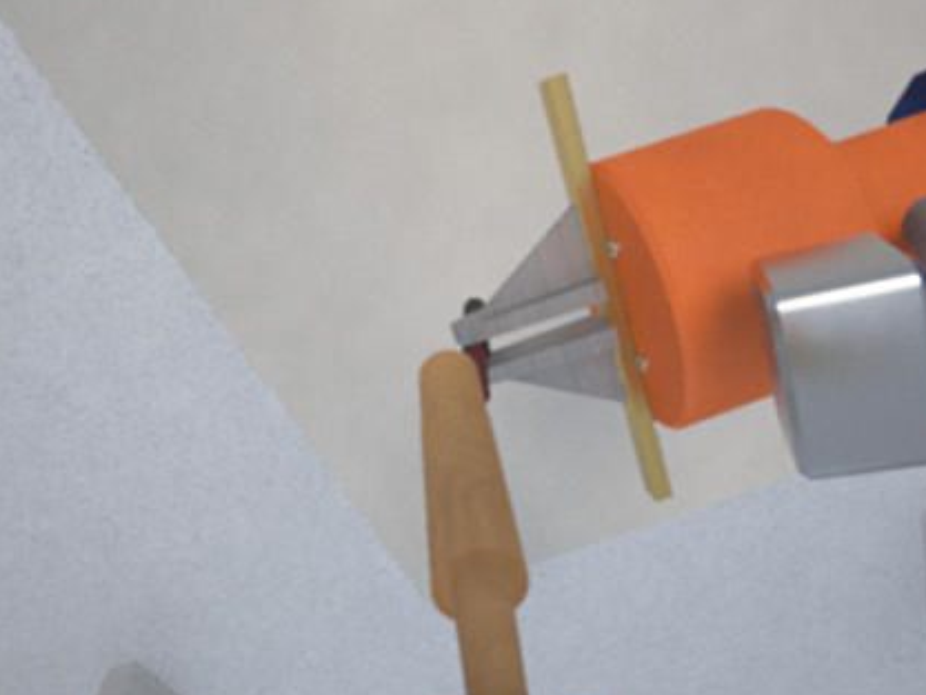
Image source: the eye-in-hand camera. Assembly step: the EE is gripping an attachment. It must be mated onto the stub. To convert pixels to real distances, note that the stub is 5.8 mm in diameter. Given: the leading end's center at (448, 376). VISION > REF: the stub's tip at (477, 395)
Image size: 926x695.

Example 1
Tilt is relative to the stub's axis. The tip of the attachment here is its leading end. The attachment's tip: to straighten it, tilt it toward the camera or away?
Away, by 8.3°.

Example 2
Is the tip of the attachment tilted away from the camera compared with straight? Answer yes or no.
no

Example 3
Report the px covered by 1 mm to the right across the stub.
4.3

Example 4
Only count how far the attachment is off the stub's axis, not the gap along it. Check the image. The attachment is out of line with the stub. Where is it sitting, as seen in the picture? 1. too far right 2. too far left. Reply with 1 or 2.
2

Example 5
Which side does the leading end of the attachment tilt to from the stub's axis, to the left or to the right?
left

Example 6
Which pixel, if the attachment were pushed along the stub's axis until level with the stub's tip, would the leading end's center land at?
(448, 374)

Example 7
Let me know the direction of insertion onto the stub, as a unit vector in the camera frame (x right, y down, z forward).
[-0.03, -0.27, 0.96]

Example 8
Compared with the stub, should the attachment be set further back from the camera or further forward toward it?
Further back

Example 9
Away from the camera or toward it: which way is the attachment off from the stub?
toward

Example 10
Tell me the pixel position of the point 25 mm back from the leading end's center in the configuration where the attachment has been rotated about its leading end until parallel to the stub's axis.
(444, 419)

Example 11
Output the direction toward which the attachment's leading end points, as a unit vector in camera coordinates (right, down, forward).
[-0.13, -0.41, 0.90]
